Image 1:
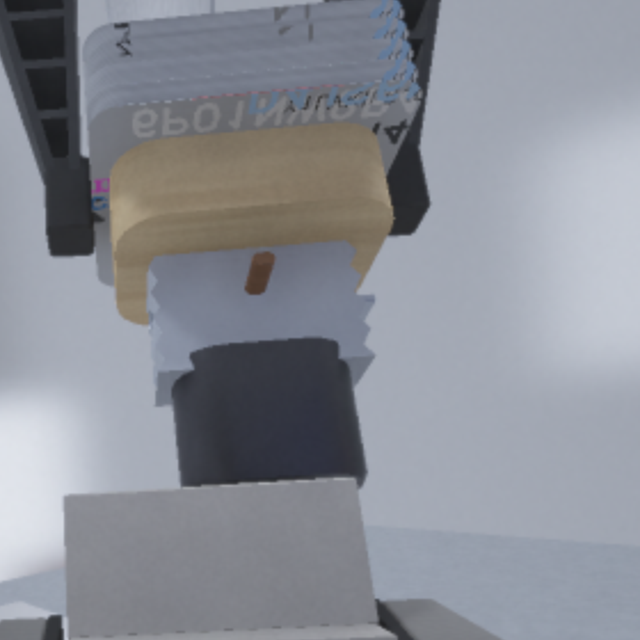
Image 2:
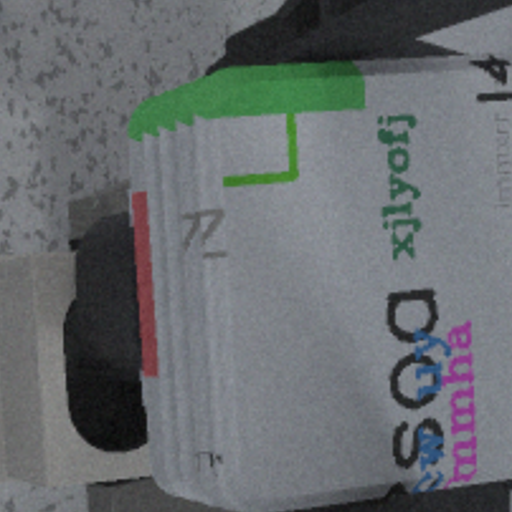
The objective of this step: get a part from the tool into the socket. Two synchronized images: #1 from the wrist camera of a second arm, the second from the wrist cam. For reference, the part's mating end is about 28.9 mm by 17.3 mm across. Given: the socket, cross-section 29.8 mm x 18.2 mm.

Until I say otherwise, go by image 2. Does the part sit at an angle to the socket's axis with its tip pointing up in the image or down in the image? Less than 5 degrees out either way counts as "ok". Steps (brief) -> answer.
Tip at (120, 298)
50 mm back along its center line: (288, 287)
If it were straight, that would be at (285, 283)
The difference has a component of 4.5 px down in the image
At about 7.53 px/mm, that's 4.5 / 7.53 = 0.6 mm
Its tail end leans asin(0.6 / 50) = 1° that way, so its tip points up in the image
Answer: ok
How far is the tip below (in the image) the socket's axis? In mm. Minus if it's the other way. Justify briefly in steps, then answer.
Tip at (120, 298), socket at (116, 365)
Gap along the axis ≈ 2.6 mm
Pushed straight in, it lands at (114, 298)
Its miss has a component of 67.0 px up in the image
Scale that way ≈ 5.69 px/mm
Offset = 67.0 / 5.69 = 11.8 mm
Answer: -11.8
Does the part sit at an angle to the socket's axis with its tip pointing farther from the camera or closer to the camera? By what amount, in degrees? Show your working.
If it were straight, the part would be seen about 25° from end-on
It's seen about 26° from end-on
Its tail end leans 26 - 25 = 1° farther from the camera, so its tip points closer to the camera
Answer: Closer, 1 degree
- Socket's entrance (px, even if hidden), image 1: (199, 513)
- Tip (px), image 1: (273, 493)
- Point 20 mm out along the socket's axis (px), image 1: (189, 398)
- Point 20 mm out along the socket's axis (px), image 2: (171, 367)
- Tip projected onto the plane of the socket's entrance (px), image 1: (275, 509)
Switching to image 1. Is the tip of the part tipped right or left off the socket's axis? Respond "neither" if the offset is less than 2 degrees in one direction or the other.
neither
